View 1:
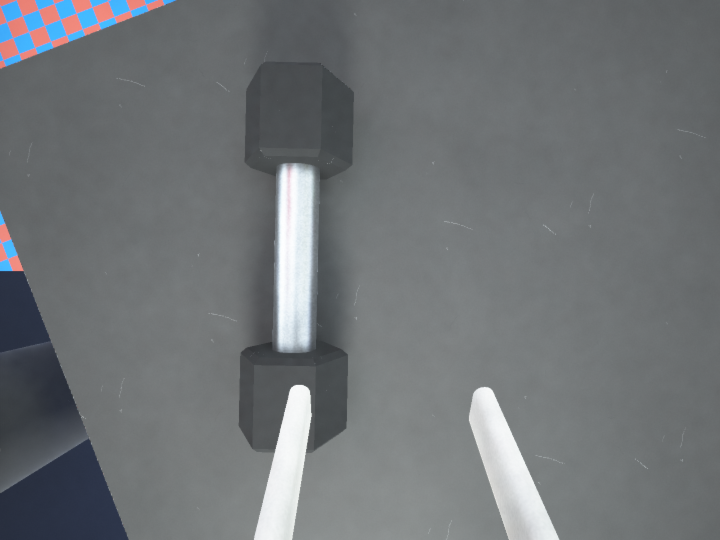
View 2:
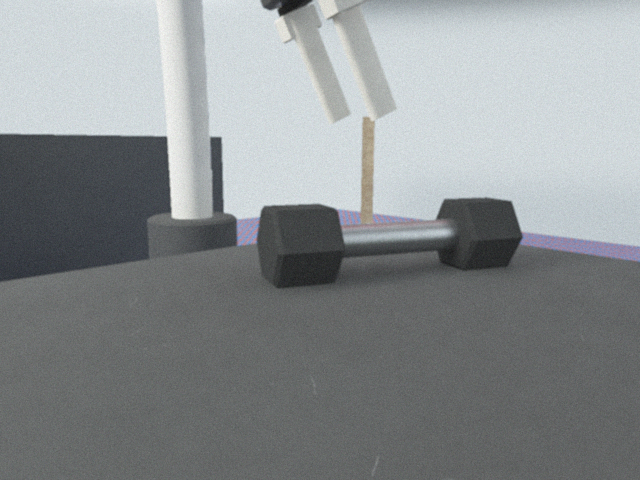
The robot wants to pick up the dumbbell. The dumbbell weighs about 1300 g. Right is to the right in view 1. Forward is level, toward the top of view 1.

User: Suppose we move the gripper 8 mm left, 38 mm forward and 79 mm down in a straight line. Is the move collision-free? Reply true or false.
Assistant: false
